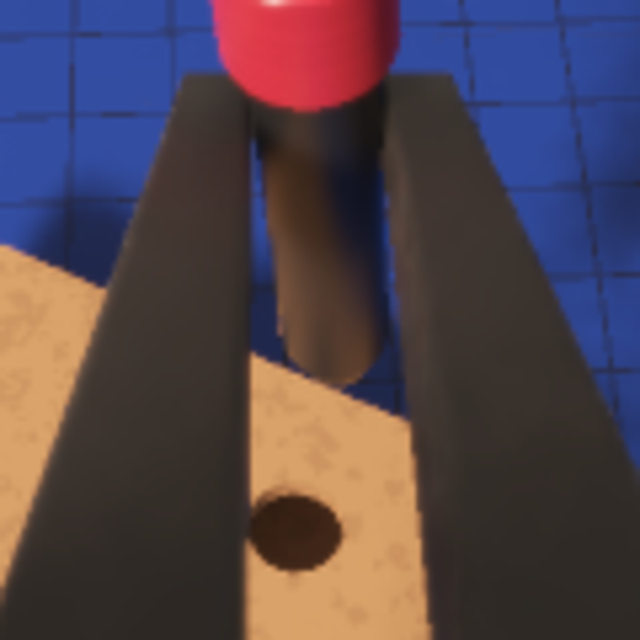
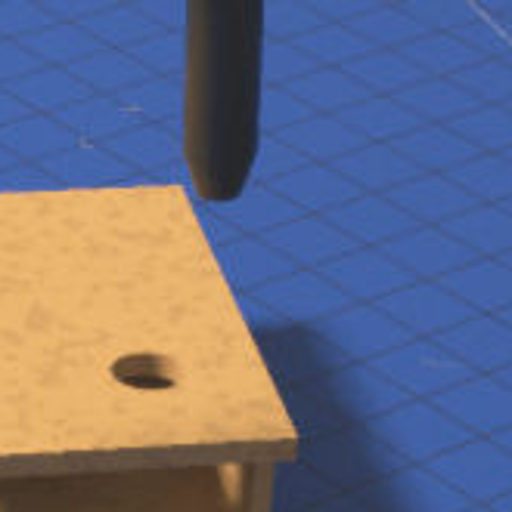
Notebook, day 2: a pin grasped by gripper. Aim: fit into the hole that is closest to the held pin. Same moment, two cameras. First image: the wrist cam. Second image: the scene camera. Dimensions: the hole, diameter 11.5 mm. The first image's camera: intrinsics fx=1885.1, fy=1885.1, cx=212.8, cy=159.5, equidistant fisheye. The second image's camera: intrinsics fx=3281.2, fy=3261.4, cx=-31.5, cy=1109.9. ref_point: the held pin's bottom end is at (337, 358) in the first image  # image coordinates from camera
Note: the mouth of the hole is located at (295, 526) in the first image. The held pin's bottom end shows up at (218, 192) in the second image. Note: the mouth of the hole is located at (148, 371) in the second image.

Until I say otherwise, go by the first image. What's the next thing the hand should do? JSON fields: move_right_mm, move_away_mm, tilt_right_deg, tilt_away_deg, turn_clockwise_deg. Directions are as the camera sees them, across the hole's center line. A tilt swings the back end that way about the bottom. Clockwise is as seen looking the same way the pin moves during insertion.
{"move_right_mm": -3.5, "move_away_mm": -7.6, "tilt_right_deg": 4, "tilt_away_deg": 1, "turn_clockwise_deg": 0}
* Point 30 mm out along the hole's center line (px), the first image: (300, 417)
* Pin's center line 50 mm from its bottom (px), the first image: (314, 86)
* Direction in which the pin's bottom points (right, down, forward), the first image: [0.09, 0.54, 0.84]
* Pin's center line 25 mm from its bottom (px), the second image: (224, 23)
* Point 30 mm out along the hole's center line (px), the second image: (162, 186)
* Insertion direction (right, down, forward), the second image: [-0.03, 0.74, 0.67]
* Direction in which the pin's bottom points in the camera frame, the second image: [0.01, 0.78, 0.63]
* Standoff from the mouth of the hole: 28.8 mm
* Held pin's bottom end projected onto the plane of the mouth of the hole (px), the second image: (202, 369)
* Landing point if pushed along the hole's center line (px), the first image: (329, 468)
